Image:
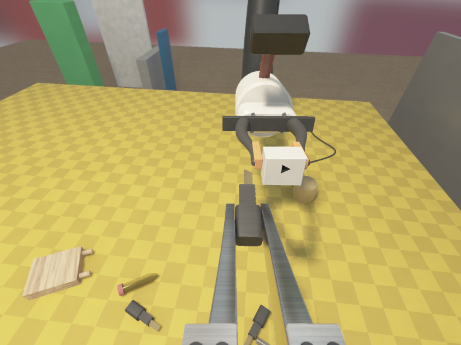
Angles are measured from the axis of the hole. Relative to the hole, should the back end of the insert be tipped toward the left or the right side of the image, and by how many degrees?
Toward the right side, 4 degrees

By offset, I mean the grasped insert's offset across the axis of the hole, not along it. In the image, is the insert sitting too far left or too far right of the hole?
Left

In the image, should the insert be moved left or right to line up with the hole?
Right

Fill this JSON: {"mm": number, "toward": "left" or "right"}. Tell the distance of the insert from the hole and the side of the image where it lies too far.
{"mm": 27.1, "toward": "left"}

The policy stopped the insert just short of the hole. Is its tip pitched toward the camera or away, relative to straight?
Its tip is pitched toward the camera.

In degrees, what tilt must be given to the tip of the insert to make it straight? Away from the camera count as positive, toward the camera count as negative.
+14°

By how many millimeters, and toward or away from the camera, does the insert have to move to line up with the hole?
7.7 mm away from the camera.

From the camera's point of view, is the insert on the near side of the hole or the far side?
The near side.
